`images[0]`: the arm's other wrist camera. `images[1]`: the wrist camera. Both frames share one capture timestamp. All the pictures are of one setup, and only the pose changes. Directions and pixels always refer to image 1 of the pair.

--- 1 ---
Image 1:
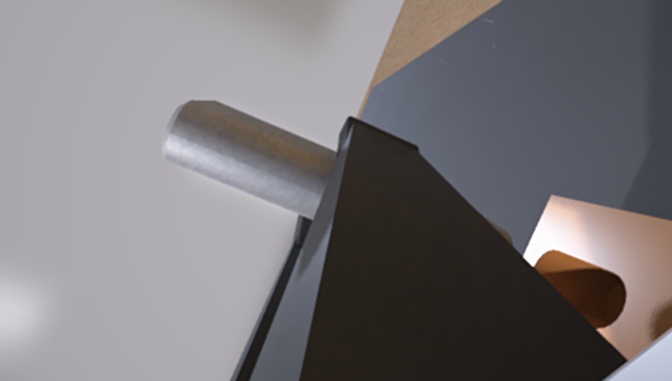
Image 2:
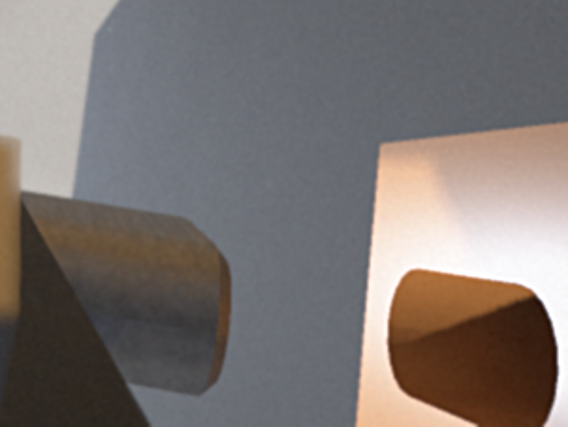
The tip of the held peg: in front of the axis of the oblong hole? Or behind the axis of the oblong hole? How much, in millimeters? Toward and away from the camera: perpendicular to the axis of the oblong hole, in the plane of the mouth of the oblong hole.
behind, 0.1 mm
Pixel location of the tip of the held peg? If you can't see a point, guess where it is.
(483, 248)
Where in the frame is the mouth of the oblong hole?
(571, 284)
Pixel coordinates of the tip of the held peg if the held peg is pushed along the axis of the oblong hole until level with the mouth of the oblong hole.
(571, 284)

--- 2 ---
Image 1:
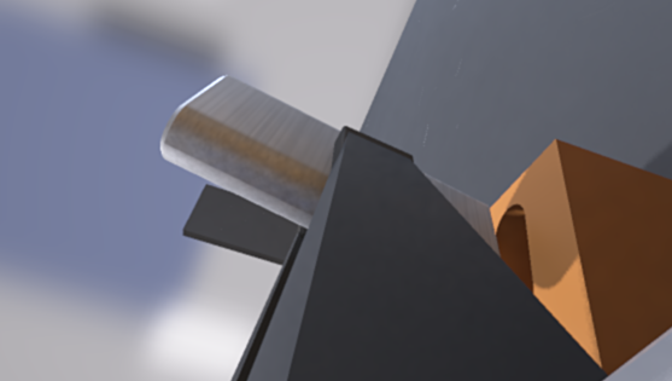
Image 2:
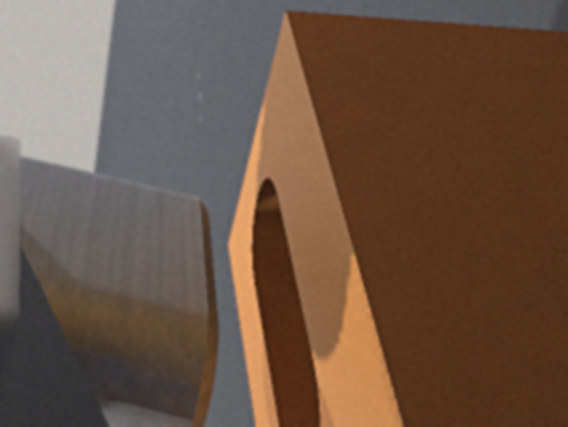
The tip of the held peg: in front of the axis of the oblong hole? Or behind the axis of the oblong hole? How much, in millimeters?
0.0 mm
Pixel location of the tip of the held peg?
(482, 253)
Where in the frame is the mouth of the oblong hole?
(512, 263)
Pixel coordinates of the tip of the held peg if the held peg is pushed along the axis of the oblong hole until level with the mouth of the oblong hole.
(512, 263)

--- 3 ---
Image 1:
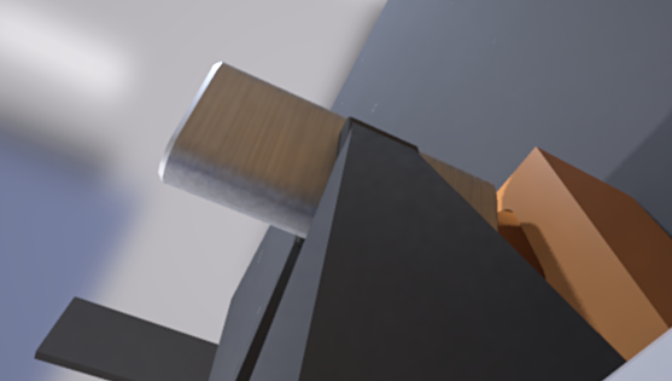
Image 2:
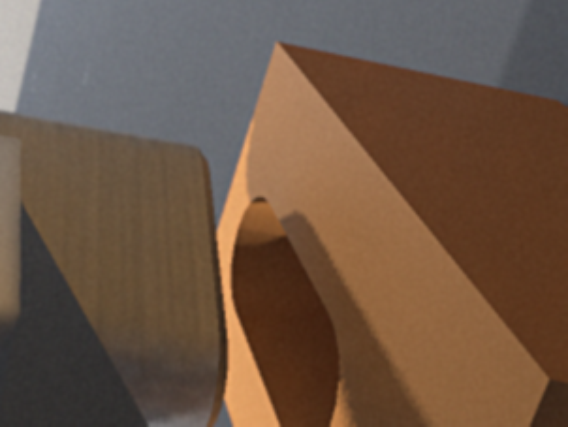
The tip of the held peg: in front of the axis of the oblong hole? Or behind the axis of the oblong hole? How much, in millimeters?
behind, 2.4 mm
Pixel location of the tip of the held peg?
(483, 240)
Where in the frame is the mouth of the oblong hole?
(509, 259)
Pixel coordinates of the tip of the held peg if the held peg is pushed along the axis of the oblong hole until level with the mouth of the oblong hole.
(506, 250)

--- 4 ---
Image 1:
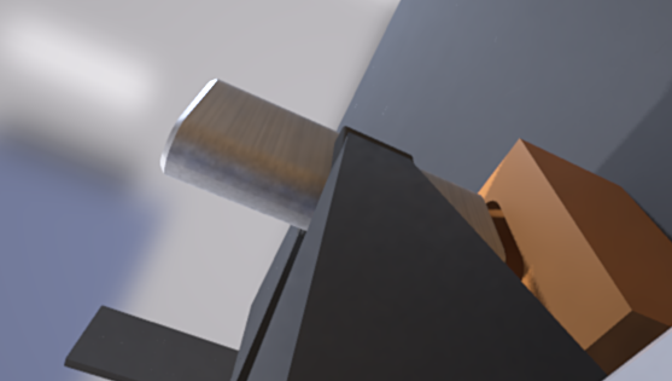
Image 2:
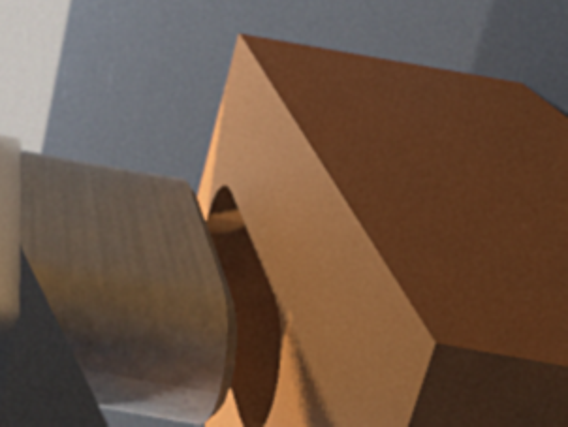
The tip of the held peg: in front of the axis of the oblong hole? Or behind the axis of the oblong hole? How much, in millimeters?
0.0 mm
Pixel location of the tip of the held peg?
(481, 243)
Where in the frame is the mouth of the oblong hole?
(493, 248)
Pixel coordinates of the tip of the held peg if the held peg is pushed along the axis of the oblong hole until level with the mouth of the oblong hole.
(493, 248)

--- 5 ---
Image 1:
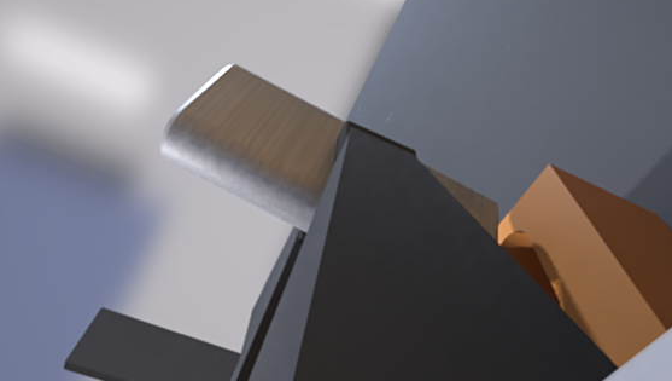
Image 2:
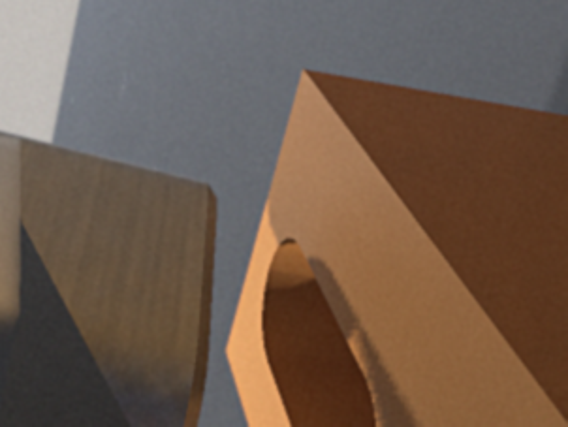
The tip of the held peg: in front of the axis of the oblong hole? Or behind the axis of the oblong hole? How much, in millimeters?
behind, 4.1 mm
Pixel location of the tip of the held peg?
(484, 255)
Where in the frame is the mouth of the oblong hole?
(523, 285)
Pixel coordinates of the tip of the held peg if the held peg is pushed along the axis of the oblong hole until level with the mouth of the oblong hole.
(517, 269)

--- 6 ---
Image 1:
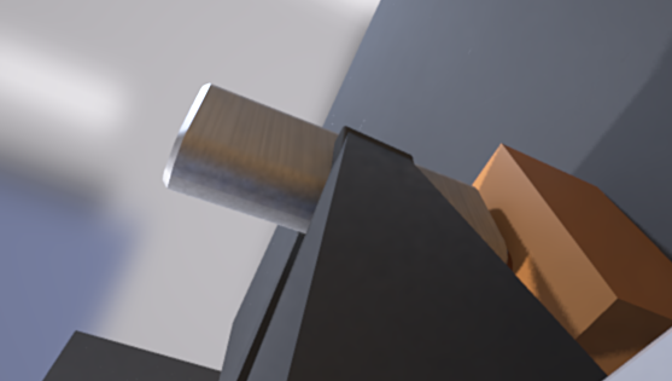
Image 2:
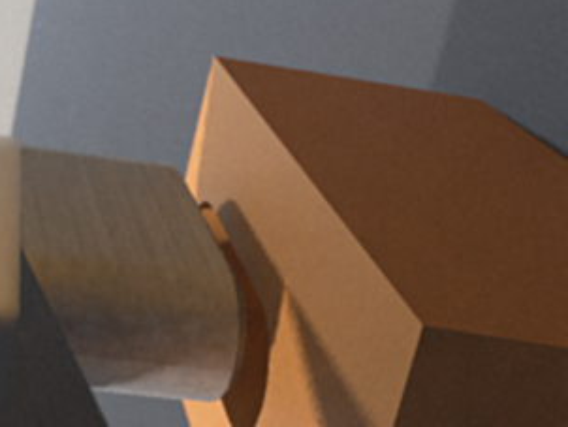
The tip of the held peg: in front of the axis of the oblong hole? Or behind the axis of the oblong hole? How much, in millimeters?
in front, 1.6 mm
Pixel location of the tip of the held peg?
(479, 234)
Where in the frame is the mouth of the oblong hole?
(481, 249)
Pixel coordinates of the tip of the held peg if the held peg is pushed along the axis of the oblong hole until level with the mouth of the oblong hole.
(489, 239)
